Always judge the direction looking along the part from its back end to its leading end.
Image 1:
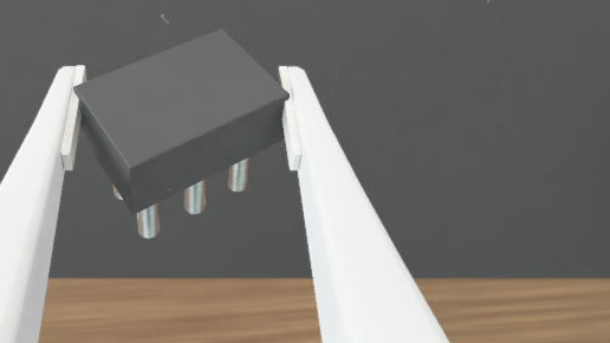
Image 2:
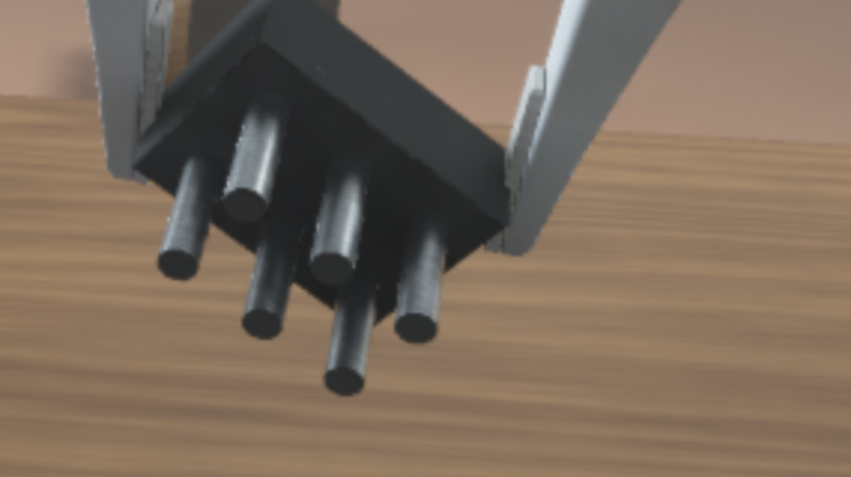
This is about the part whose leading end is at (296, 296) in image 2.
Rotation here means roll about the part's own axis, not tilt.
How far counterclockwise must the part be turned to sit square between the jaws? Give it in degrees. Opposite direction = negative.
-31
